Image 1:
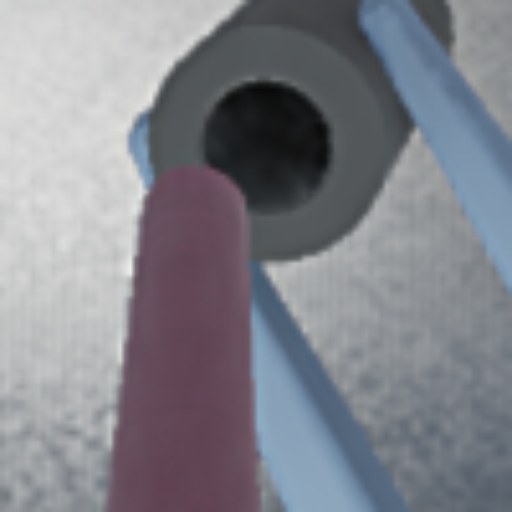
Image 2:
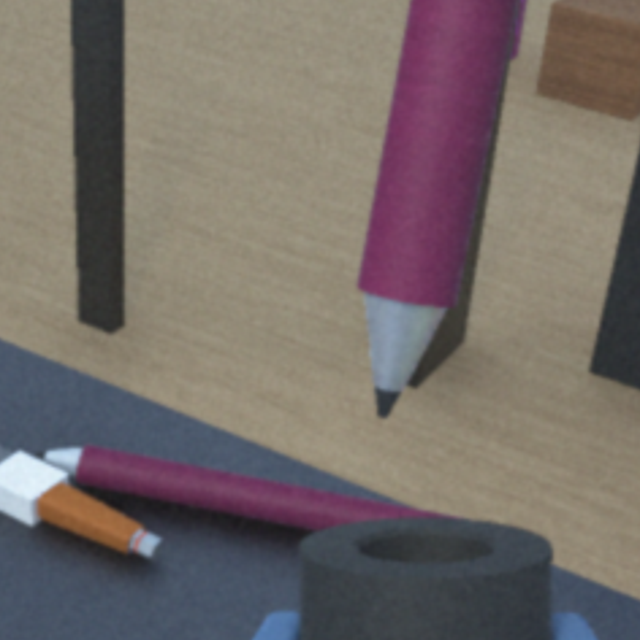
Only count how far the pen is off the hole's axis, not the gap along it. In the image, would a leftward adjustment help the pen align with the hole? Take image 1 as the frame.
No

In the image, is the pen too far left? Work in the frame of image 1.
Yes

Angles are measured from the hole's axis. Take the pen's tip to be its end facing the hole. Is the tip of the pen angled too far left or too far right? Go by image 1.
Too far left

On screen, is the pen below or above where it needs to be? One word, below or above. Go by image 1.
below

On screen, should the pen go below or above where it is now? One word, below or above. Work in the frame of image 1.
above
